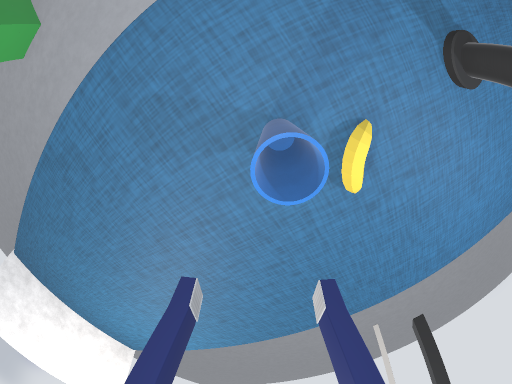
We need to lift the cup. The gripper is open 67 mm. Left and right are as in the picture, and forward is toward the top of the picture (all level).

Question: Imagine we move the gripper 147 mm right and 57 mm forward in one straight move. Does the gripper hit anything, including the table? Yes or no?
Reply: No
